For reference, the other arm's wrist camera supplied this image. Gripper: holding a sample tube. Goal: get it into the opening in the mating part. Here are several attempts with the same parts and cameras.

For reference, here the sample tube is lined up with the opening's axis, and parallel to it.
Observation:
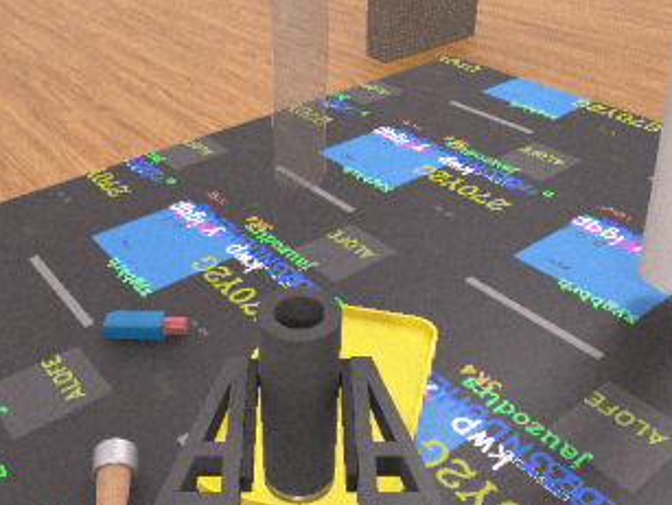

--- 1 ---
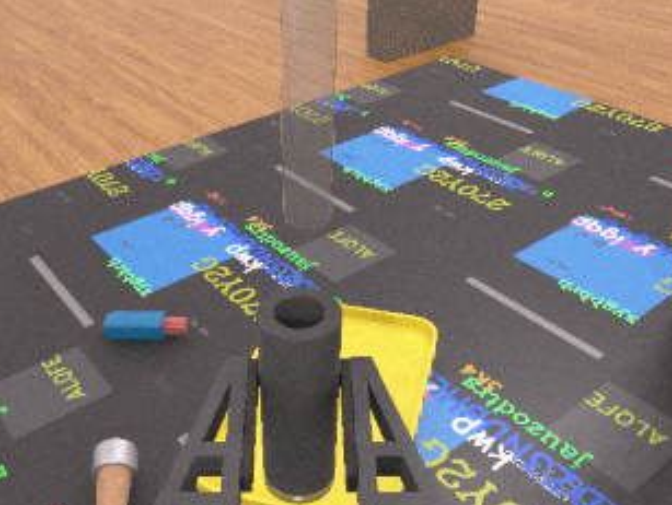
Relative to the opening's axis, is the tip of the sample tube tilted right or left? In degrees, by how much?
0 degrees
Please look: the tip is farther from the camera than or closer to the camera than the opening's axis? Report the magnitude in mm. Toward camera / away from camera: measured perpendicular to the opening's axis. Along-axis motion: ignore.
0.2 mm farther
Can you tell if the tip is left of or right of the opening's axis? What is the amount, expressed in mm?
1.3 mm right
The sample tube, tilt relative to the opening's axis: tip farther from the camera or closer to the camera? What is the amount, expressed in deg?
0 degrees
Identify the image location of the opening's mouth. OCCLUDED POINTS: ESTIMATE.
x=299, y=312
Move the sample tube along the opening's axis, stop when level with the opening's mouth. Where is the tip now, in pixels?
x=306, y=311
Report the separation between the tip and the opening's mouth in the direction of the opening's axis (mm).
20.6

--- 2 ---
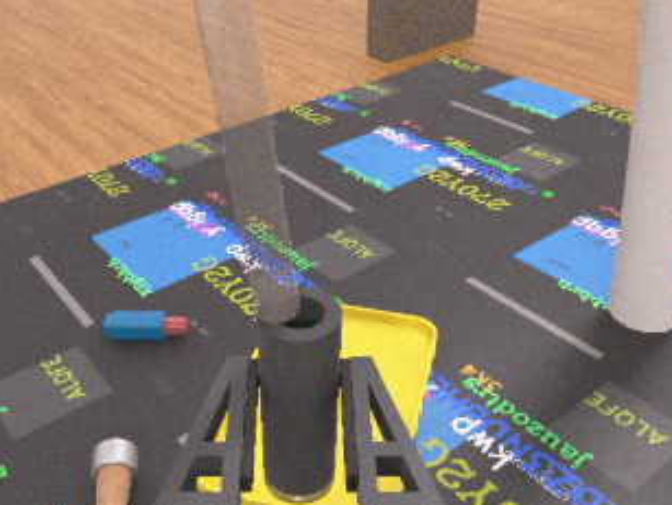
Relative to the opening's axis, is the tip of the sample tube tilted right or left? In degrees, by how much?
7 degrees right
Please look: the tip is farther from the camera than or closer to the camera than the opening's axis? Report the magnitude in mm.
0.3 mm closer
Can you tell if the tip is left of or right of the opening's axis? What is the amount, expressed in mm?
4.0 mm left
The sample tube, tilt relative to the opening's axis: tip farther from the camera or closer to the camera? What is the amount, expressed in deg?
1 degree closer
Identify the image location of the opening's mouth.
x=299, y=312
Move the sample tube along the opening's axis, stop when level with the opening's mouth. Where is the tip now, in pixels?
x=278, y=313
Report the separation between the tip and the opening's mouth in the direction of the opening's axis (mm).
0.6

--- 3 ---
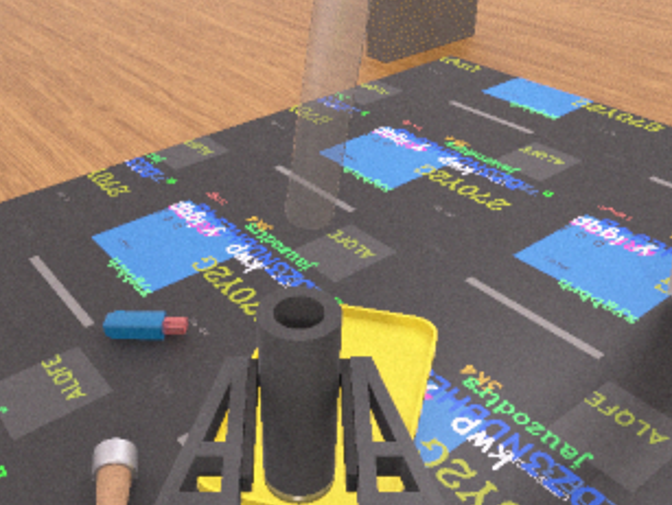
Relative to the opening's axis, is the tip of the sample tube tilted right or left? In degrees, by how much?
7 degrees left
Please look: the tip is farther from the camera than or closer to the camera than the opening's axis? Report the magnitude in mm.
0.3 mm farther
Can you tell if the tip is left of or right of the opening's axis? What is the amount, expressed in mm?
1.6 mm right
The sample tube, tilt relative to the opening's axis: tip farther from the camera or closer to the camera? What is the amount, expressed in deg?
1 degree closer
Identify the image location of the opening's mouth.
x=299, y=312
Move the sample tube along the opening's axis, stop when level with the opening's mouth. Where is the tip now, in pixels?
x=307, y=311
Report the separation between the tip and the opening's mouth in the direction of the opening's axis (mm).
20.8

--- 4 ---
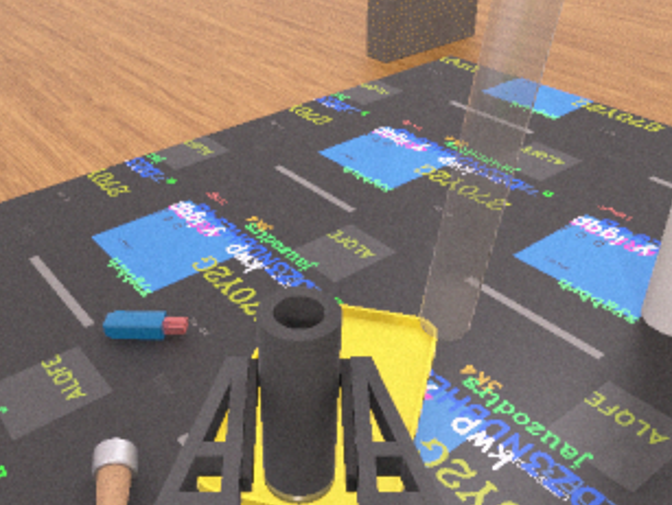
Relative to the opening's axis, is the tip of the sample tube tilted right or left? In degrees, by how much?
4 degrees left
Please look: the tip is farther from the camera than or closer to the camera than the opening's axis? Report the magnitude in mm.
11.9 mm closer
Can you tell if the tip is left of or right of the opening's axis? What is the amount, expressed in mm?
25.5 mm right
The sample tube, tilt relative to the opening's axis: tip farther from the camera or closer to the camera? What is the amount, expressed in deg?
0 degrees
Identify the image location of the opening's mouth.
x=299, y=312
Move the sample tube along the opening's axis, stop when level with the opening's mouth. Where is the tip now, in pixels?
x=436, y=366
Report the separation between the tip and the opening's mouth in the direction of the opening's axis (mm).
9.2

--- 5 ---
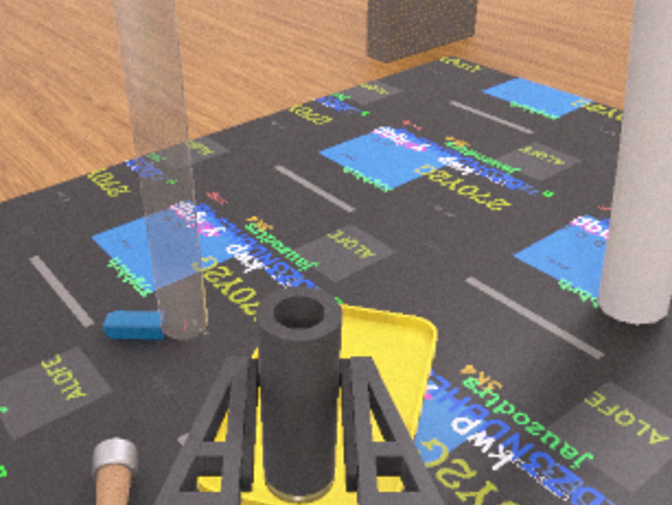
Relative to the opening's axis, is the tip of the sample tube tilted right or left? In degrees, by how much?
0 degrees
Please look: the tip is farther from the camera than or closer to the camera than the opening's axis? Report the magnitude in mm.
3.9 mm closer
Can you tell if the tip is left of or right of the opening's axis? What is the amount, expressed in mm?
21.4 mm left
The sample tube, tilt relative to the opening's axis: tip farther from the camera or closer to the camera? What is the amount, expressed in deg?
1 degree closer
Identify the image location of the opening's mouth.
x=299, y=312
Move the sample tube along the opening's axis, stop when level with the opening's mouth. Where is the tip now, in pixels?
x=185, y=332
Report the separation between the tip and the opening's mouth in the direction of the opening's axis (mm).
1.5

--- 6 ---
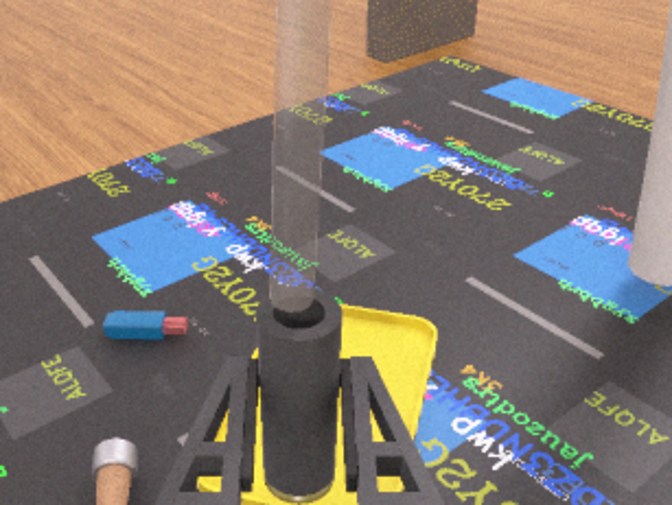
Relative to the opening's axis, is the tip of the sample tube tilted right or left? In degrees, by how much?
2 degrees left
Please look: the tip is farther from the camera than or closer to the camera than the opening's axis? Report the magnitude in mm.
0.3 mm farther
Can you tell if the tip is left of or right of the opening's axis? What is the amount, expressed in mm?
1.5 mm left
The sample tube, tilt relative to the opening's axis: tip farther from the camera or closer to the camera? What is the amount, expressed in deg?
5 degrees closer
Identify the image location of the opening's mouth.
x=299, y=312
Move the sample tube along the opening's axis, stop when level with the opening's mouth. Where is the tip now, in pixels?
x=291, y=311
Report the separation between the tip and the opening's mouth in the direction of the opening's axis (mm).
2.5
